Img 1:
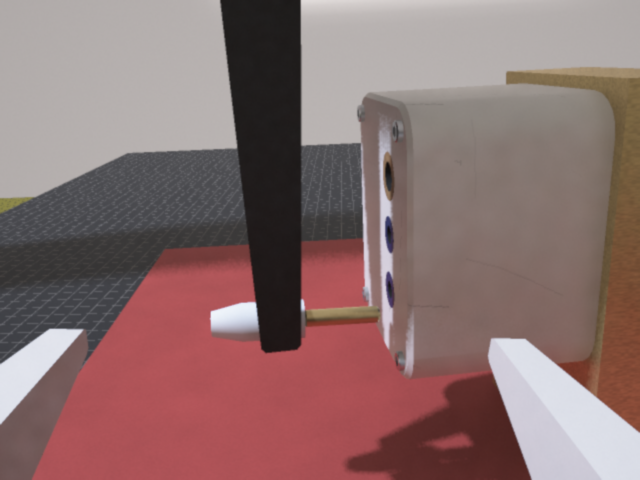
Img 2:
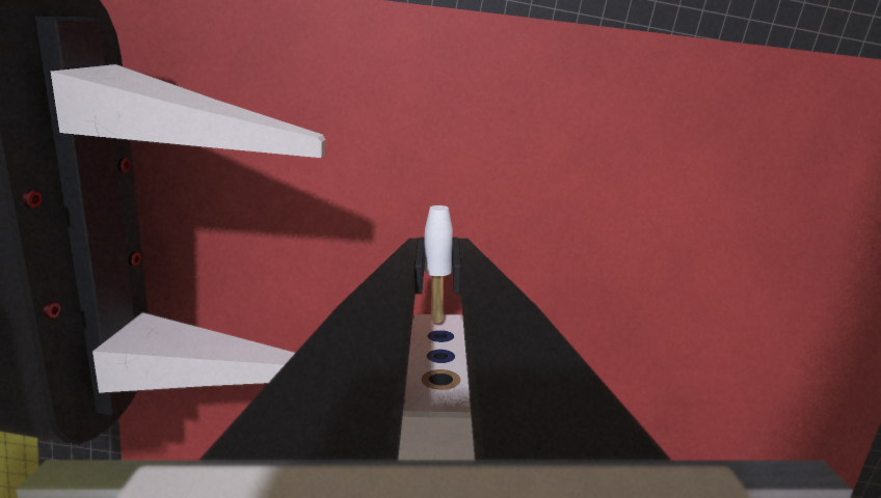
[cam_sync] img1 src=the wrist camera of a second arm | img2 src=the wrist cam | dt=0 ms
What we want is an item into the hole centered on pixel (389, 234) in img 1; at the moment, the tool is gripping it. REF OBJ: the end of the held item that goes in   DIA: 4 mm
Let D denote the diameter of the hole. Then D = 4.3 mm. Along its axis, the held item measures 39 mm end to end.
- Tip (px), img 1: (379, 314)
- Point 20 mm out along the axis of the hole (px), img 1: (303, 241)
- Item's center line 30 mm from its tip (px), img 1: (252, 321)
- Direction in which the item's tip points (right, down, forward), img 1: [0.99, -0.05, 0.11]
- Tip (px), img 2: (437, 320)
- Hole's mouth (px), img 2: (440, 356)
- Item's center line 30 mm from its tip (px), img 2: (438, 236)
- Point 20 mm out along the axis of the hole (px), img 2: (442, 295)
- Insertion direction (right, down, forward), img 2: [-0.02, 0.95, 0.30]
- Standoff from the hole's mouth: 0.30 cm
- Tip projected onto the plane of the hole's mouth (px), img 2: (436, 328)
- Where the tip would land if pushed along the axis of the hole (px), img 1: (391, 312)

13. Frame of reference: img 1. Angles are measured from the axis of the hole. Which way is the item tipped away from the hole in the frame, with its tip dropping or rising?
dropping

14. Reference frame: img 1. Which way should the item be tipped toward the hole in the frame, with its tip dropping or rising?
rising

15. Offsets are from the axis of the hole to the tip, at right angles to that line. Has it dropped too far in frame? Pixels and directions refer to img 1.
Yes

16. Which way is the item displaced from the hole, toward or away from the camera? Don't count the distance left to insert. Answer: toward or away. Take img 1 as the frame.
away
